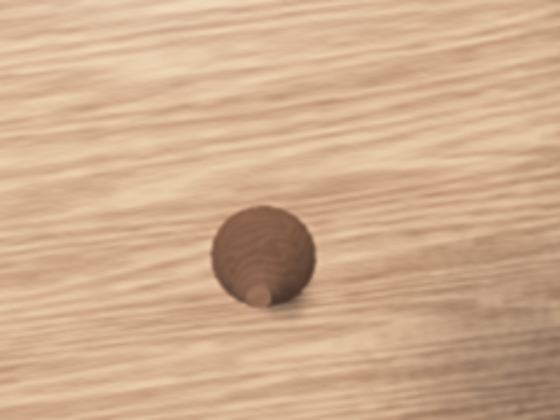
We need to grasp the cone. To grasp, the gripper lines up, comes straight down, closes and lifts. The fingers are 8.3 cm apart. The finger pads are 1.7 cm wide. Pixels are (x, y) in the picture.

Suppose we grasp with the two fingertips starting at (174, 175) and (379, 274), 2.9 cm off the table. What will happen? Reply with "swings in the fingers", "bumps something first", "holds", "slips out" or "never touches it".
never touches it
